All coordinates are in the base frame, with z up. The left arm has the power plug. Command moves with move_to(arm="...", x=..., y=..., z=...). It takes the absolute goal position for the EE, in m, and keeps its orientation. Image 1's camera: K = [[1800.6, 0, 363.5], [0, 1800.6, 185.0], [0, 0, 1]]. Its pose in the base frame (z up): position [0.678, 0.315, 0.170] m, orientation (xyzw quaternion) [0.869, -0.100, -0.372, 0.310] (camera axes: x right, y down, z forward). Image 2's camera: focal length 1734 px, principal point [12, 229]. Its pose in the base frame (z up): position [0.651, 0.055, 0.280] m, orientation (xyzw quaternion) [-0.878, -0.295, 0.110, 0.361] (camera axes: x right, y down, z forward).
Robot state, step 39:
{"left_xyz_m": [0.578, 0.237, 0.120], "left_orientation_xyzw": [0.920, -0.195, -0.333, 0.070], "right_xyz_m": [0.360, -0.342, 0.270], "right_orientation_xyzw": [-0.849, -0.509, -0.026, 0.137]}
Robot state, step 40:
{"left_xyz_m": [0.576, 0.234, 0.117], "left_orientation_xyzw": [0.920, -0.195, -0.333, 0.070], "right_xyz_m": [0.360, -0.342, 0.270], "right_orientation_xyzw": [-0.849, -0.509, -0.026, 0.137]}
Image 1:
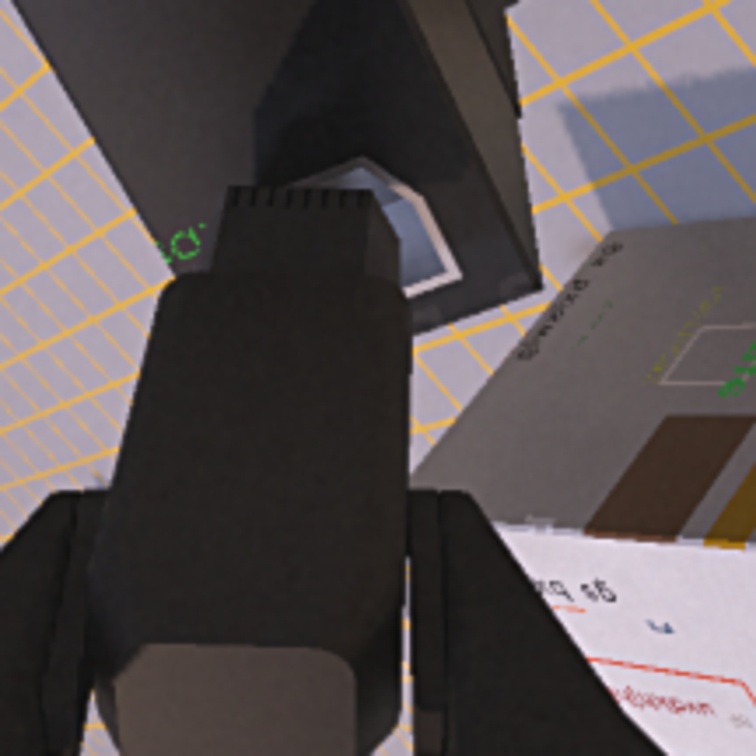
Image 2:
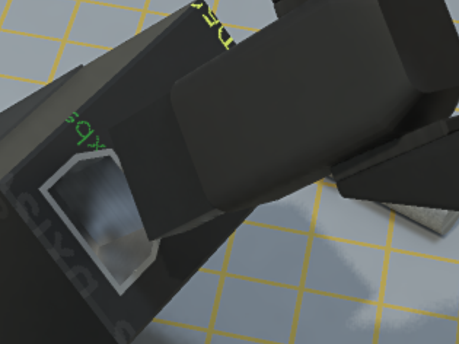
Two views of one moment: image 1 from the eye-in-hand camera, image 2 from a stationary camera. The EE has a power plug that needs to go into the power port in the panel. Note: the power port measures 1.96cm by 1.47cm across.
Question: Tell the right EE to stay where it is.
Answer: move_to(arm="right", x=0.360, y=-0.342, z=0.270)
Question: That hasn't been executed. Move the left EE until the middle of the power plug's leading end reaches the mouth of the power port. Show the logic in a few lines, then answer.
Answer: Now at [0.576, 0.234, 0.117]
Move by [-0.005, -0.006, -0.007]
x: 0.576 - 0.005 = 0.571
y: 0.234 - 0.006 = 0.228
z: 0.117 - 0.007 = 0.110
Answer: move_to(arm="left", x=0.571, y=0.228, z=0.110)
